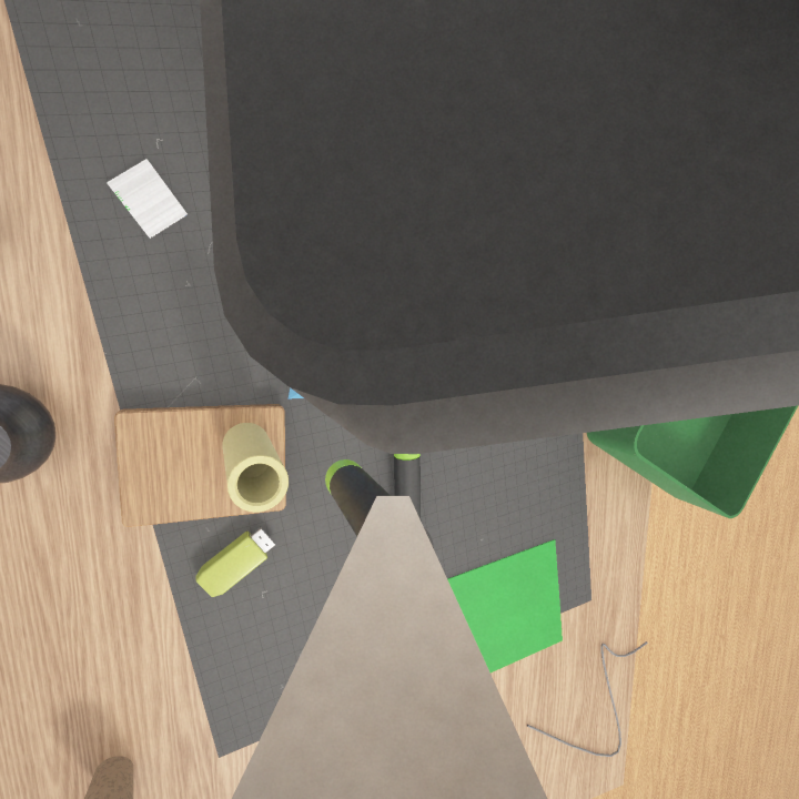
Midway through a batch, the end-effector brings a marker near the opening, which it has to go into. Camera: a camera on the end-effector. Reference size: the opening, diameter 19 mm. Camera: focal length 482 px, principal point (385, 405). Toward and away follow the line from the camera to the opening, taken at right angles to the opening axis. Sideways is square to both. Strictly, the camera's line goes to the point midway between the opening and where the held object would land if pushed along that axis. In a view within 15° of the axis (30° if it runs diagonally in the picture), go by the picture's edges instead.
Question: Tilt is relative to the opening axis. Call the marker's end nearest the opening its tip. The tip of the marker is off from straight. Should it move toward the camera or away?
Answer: toward

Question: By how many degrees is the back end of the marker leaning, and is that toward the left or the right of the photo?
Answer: 1.7°, toward the left.

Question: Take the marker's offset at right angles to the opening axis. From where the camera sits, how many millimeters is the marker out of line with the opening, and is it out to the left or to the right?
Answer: 35 mm, to the right

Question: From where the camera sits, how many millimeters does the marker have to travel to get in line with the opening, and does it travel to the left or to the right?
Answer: 35 mm, to the left
